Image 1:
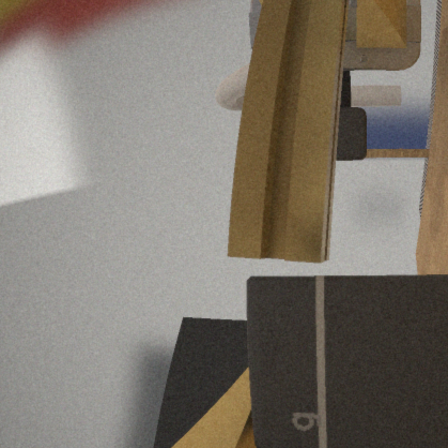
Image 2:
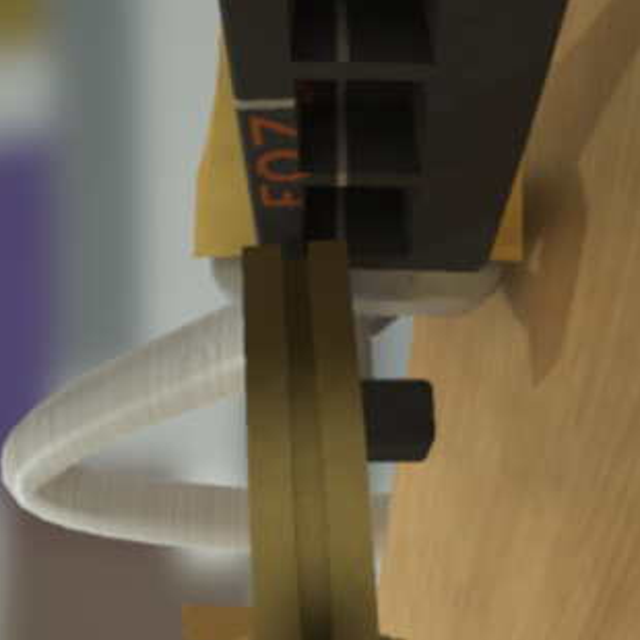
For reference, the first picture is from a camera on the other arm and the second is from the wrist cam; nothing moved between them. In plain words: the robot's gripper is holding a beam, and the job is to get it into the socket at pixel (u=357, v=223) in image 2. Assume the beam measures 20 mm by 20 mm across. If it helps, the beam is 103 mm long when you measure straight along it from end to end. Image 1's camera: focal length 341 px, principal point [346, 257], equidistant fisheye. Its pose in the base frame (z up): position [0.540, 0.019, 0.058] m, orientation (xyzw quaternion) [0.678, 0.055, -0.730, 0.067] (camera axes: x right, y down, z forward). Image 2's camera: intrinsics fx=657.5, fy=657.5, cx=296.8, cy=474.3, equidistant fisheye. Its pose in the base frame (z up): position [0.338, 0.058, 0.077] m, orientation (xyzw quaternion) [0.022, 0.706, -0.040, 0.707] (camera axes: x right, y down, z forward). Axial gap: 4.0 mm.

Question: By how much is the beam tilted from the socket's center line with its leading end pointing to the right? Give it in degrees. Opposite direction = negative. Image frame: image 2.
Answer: -4

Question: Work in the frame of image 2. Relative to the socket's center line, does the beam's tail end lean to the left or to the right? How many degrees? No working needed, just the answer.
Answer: 4° right

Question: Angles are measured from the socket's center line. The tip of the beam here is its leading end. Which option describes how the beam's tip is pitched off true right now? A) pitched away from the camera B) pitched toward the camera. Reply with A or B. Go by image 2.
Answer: B

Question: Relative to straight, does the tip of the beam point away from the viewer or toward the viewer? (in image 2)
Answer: toward

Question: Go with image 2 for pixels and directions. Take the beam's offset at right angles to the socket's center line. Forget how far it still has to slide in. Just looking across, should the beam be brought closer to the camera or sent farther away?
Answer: closer

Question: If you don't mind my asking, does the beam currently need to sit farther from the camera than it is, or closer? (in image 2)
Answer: closer

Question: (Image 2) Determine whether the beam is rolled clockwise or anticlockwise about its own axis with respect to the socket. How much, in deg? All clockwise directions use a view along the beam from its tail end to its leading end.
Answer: 1° clockwise

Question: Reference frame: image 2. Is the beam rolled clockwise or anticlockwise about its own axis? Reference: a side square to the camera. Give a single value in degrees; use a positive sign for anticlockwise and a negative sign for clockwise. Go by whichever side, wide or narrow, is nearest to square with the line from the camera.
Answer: 0

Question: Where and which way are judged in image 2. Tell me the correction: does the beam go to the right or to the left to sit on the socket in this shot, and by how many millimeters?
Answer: To the right, 12.3 millimeters

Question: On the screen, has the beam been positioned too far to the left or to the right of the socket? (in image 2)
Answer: It has been positioned too far to the left.
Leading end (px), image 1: [283, 258]
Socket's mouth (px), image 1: [338, 275]
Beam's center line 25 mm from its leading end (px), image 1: [291, 153]
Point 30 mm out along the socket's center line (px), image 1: [337, 163]
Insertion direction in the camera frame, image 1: [0.01, 1.00, -0.06]
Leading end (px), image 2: [295, 269]
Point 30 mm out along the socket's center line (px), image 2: [361, 357]
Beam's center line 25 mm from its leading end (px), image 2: [302, 382]
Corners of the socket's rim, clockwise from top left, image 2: [299, 186], [418, 187], [407, 256], [304, 255]
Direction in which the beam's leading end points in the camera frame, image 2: [-0.05, -0.97, 0.23]
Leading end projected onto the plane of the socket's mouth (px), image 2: [296, 253]
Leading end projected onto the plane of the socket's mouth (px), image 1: [283, 275]

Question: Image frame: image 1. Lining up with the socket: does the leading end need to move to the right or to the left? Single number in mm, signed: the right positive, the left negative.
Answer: 13.5

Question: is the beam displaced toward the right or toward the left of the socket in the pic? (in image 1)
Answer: toward the left
